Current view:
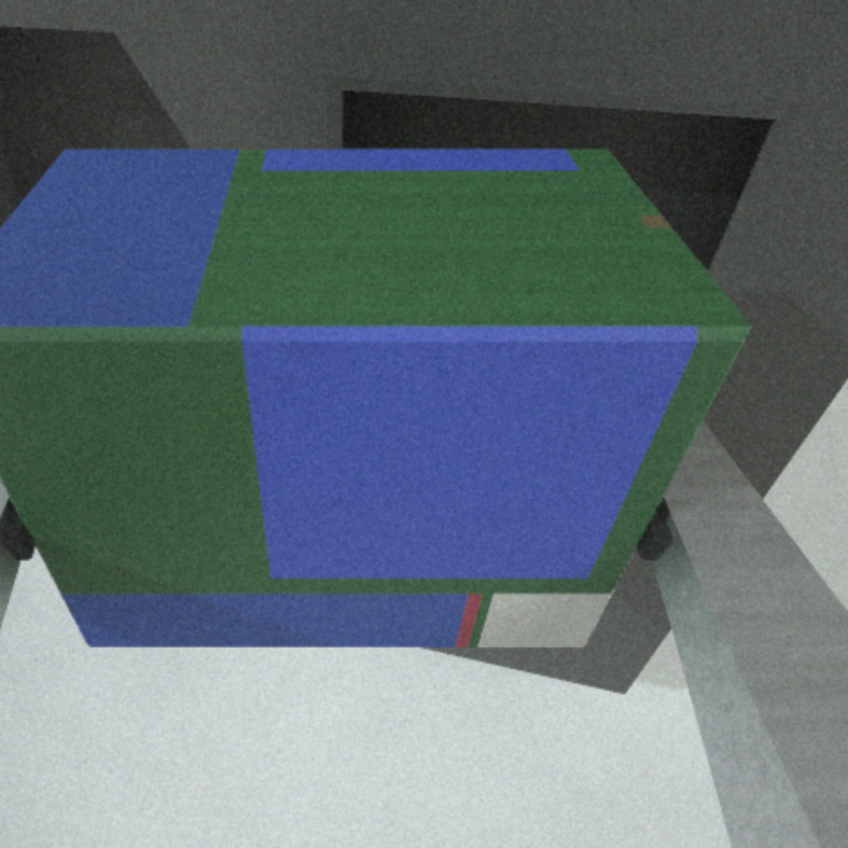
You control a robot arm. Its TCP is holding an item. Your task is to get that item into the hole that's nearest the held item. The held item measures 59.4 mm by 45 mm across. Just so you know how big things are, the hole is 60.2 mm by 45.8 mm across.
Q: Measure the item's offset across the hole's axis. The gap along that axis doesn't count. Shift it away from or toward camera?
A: Away
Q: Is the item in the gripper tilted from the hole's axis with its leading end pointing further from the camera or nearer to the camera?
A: further
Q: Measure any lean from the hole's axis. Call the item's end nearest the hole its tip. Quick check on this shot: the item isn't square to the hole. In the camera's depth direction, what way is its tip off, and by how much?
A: Away from the camera, 4°
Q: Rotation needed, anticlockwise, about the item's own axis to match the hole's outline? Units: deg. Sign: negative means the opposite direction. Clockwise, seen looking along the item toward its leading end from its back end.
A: 1
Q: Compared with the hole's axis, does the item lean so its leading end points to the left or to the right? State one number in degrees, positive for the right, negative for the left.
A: -14
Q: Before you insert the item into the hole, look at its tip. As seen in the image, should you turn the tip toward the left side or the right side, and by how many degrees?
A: The right side, 14 degrees
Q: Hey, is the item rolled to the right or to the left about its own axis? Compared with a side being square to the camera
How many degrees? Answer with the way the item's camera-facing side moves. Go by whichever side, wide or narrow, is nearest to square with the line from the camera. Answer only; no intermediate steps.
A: 0 degrees
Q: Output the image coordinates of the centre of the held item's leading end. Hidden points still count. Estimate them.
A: [336, 319]
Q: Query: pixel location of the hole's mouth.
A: [516, 251]
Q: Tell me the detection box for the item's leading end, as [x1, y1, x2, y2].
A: [76, 153, 596, 436]
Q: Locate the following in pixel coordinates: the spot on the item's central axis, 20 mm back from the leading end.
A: [336, 419]
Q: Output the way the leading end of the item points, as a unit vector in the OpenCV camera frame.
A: [0.00, -0.69, 0.73]
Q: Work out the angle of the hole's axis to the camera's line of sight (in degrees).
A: 29
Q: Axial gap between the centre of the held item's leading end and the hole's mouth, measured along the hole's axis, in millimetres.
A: 32 mm
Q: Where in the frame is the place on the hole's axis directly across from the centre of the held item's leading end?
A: [501, 372]
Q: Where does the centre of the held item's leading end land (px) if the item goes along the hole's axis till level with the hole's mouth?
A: [384, 209]
